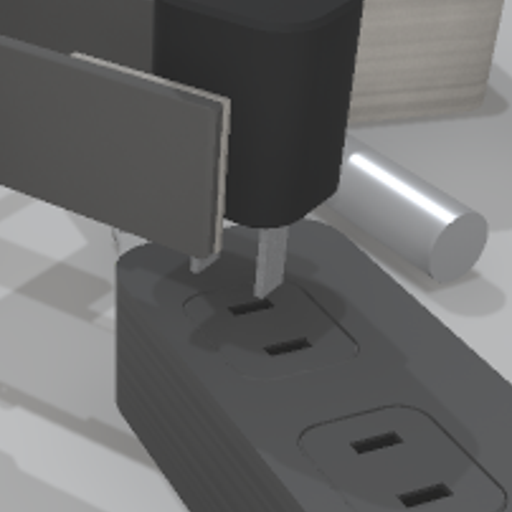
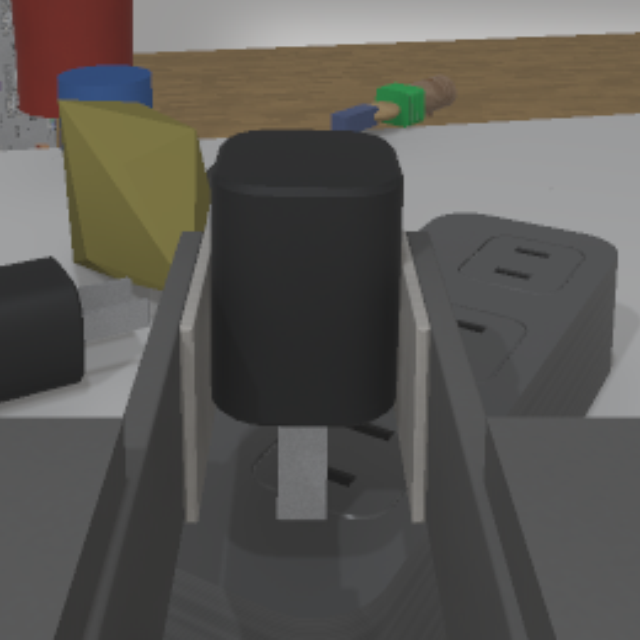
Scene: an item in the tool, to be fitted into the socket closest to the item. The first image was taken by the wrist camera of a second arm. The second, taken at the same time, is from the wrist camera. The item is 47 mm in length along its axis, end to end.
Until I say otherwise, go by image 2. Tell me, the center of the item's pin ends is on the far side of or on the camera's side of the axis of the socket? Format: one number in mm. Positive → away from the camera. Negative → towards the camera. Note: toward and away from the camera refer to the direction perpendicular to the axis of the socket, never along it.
-11

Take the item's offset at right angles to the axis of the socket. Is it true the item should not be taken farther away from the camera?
No

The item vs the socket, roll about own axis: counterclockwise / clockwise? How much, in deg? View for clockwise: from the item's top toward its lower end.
Counterclockwise, 30°

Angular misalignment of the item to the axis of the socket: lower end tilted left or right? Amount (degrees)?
Left, 1°

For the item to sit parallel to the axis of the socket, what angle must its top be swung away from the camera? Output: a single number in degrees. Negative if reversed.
-1
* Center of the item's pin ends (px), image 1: (236, 278)
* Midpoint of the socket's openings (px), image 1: (269, 326)
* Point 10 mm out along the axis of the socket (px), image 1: (274, 271)
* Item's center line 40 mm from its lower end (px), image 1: (255, 37)
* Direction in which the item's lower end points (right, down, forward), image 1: [-0.02, 0.72, 0.70]
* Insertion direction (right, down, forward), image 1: [-0.01, 0.73, 0.68]
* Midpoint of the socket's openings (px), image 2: (350, 450)
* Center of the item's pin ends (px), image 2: (301, 488)
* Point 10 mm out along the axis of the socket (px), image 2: (350, 388)
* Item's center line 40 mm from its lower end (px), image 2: (306, 209)
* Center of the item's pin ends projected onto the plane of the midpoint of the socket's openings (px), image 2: (301, 498)
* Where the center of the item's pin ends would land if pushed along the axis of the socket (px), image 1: (235, 286)

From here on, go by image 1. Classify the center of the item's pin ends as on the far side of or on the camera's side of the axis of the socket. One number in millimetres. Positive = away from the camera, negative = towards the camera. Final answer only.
12

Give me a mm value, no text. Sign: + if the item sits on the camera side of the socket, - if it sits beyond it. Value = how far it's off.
-12
